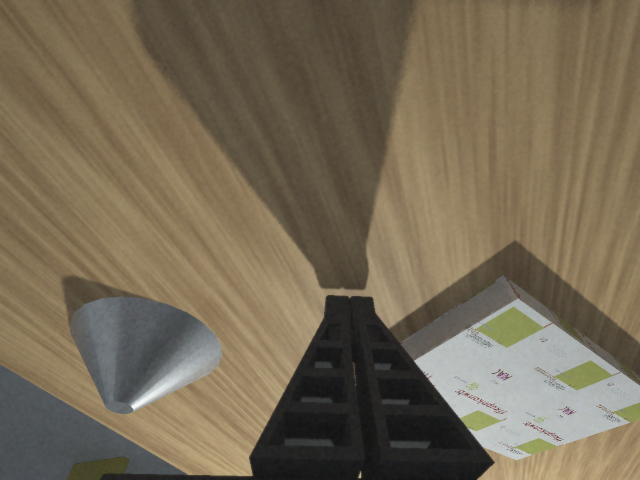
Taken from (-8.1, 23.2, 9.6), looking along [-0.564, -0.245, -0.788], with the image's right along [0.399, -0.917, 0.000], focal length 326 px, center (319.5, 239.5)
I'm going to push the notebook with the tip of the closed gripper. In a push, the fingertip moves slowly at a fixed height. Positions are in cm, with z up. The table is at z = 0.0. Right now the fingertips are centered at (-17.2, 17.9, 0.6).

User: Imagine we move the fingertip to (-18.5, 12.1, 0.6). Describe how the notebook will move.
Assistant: It slides along with almost no turn.
